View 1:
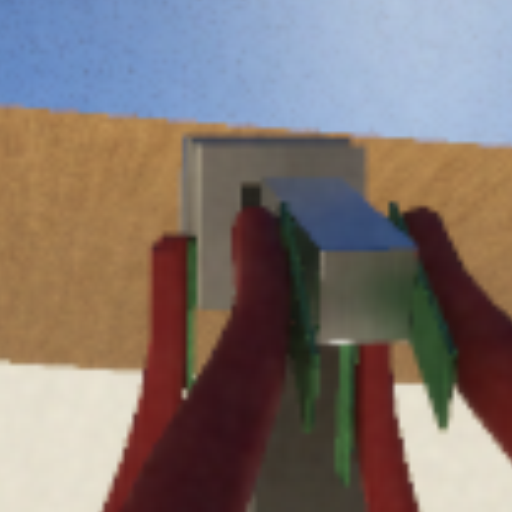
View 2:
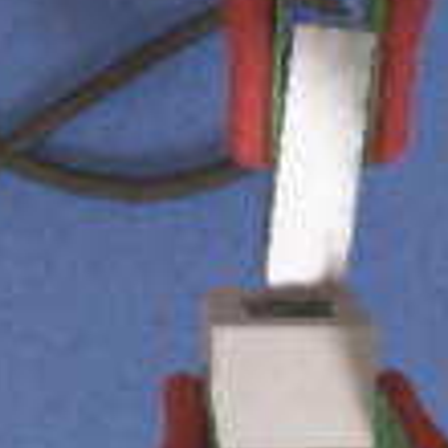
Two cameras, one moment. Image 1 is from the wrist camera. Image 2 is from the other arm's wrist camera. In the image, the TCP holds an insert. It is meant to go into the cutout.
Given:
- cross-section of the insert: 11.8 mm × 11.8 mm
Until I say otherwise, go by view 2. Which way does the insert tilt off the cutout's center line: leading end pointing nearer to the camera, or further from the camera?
Further
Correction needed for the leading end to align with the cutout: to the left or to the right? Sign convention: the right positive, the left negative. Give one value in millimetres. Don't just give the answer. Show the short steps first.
Leading end at (297, 287), cutout at (286, 305)
Gap along the axis ≈ 2.5 mm
Pushed straight in, it lands at (296, 302)
Its miss has a component of 10.2 px to the right
Scale that way ≈ 6.22 px/mm
Offset = 10.2 / 6.22 = 1.6 mm
=> -1.6
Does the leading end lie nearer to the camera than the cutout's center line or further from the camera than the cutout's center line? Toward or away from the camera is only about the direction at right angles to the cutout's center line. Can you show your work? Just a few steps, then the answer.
Leading end at (297, 287), cutout at (286, 305)
Gap along the axis ≈ 2.5 mm
Pushed straight in, it lands at (296, 302)
Its miss has a component of 4.0 px further from the camera
Scale that way ≈ 1.62 px/mm
Offset = 4.0 / 1.62 = 2.5 mm
=> Further
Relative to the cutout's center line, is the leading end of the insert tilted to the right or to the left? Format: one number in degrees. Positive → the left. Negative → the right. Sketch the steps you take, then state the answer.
Leading end at (297, 287)
30 mm back along its center line: (319, 105)
If it were straight, that would be at (302, 100)
The difference has a component of 16.7 px to the right
At about 6.49 px/mm, that's 16.7 / 6.49 = 2.6 mm
Its tail end leans asin(2.6 / 30) = 5° that way, so its leading end points to the left
=> +5
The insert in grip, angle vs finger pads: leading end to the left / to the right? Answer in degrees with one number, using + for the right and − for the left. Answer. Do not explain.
-5
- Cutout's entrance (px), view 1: (283, 228)
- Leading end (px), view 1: (299, 215)
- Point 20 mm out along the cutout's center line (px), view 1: (301, 238)
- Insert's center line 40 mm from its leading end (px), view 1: (361, 289)
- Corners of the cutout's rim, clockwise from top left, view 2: (242, 295), (319, 295), (332, 316), (250, 316)
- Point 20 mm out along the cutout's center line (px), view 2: (290, 181)
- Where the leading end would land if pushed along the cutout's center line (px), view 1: (297, 214)
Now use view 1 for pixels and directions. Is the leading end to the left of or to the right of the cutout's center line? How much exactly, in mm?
Right, 2.0 mm
